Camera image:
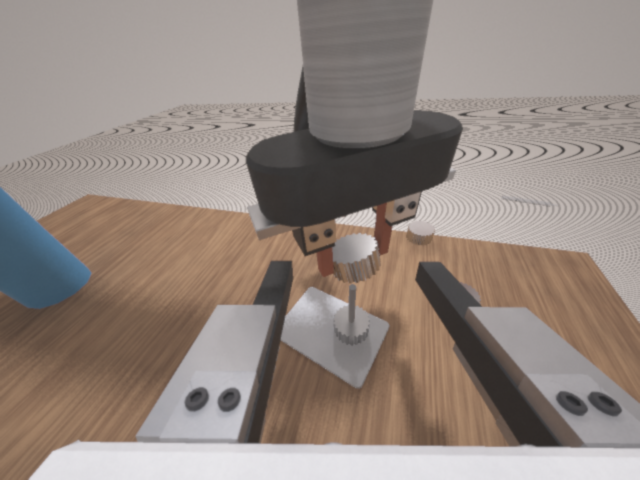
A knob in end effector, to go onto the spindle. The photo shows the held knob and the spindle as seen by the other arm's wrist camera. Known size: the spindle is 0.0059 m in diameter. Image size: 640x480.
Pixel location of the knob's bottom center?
(356, 266)
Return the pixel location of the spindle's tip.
(352, 287)
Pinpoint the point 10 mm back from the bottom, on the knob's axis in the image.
(353, 255)
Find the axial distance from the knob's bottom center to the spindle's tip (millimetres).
26.0
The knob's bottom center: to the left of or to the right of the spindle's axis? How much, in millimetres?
2.0 mm right
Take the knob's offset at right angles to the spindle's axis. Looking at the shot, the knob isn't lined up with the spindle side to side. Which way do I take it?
Left
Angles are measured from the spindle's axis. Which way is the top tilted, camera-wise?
Away from the camera.
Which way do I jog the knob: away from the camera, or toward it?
away
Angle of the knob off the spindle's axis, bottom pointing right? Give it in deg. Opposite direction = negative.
+14
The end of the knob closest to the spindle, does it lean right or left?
It leans right.
